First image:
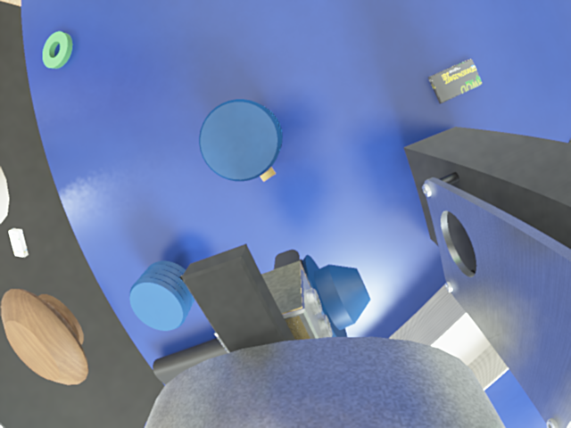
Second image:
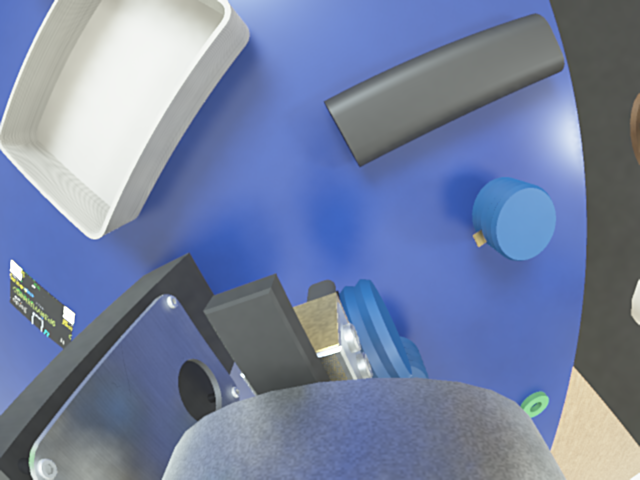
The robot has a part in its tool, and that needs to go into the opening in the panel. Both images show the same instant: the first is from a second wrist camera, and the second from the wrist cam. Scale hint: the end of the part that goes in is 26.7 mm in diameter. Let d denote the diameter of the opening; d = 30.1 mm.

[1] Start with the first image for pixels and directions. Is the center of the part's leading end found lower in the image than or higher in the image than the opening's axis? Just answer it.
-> Higher
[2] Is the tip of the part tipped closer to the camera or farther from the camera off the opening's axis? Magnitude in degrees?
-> Closer, 2°
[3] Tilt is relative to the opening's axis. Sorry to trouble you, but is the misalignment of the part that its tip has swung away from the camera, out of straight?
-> No
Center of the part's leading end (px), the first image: [364, 283]
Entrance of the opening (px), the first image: [457, 244]
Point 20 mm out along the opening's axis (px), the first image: [416, 264]
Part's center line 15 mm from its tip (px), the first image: [330, 299]
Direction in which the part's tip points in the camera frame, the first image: [0.89, -0.44, -0.15]
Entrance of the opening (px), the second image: [201, 391]
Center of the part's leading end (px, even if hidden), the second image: [288, 369]
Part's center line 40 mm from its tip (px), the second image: [384, 330]
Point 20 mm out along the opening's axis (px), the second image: [238, 381]
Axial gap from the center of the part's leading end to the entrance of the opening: 43.1 mm
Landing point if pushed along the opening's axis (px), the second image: [202, 393]
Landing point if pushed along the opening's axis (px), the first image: [457, 241]
